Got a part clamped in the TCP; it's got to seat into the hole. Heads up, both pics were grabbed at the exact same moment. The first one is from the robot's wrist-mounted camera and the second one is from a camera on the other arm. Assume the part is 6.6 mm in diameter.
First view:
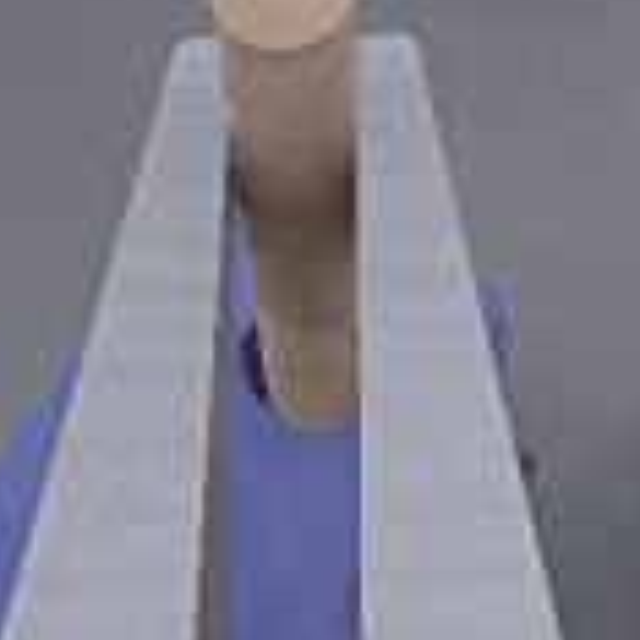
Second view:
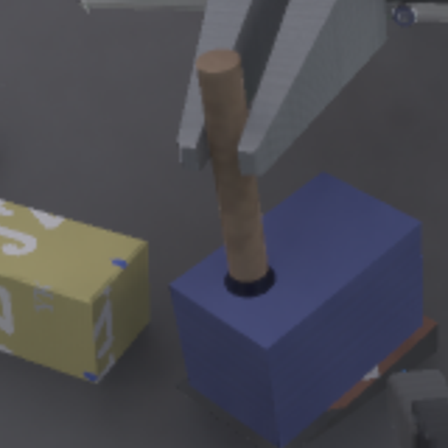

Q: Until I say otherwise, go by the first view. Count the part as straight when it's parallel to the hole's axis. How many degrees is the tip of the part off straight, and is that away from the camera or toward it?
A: 2.0°, away from the camera

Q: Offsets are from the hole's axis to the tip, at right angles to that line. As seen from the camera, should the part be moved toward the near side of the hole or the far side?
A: far

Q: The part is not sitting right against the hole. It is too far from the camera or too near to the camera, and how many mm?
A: Too near to the camera, by 2.2 mm.

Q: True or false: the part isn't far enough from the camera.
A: True
